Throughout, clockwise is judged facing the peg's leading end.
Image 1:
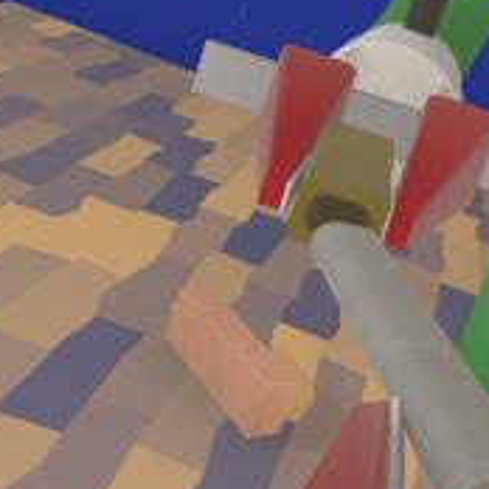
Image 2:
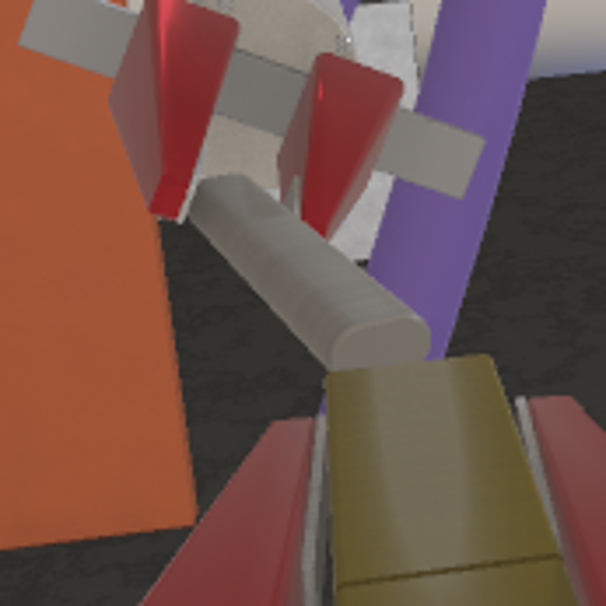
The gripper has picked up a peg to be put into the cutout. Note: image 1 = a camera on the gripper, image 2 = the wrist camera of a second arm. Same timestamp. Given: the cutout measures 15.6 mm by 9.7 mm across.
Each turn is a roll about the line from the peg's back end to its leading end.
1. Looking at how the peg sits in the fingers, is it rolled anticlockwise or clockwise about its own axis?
anticlockwise
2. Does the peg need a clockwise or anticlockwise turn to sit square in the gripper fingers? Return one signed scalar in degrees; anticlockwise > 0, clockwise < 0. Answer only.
-27
